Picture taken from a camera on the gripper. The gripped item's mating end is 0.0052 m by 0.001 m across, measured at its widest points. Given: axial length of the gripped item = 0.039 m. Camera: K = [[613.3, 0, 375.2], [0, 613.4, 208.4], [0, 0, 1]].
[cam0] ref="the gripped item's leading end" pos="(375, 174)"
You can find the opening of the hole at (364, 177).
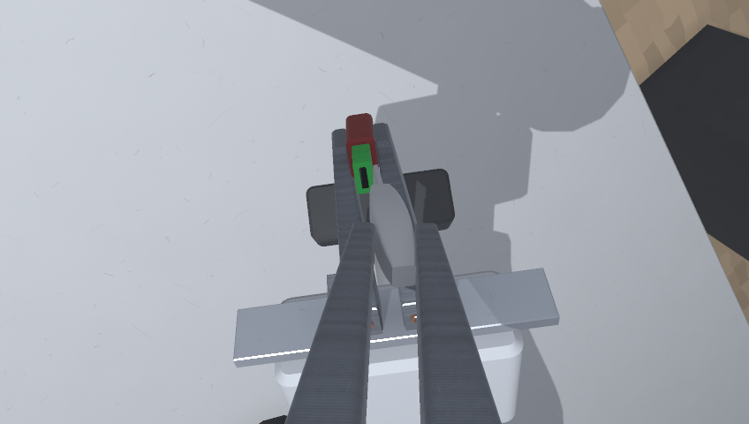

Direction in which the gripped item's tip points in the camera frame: [-0.13, -0.51, 0.85]
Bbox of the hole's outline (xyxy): [359, 167, 368, 188]
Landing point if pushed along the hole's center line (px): (373, 158)

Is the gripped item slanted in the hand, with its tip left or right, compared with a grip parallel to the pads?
Left

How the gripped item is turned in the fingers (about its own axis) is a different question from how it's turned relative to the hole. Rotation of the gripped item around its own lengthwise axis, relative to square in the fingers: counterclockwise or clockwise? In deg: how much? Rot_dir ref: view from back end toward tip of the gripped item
0°

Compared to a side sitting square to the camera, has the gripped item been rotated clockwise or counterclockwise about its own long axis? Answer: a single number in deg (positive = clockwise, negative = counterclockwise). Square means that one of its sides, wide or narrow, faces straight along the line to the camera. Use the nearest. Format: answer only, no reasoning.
13

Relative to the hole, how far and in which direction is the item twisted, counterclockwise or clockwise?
It's twisted 7° clockwise.
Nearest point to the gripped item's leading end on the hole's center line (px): (365, 194)
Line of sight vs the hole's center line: 29°
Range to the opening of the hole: 15.2 cm

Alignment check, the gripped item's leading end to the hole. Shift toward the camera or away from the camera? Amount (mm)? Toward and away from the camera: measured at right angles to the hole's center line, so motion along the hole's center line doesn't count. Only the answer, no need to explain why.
Away, 5.2 mm
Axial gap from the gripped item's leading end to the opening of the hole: 8.4 mm

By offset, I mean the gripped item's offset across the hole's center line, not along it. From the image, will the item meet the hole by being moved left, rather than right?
Yes

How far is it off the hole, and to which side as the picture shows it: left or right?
2.7 mm to the right
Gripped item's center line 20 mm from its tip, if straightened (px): (379, 221)
